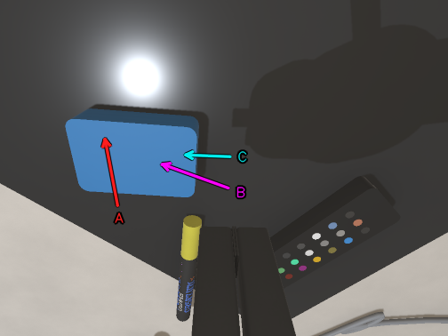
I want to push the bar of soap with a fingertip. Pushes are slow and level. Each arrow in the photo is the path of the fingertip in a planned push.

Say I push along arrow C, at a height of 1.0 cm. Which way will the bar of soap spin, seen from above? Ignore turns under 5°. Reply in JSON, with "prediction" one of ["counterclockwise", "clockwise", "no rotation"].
{"prediction": "no rotation"}
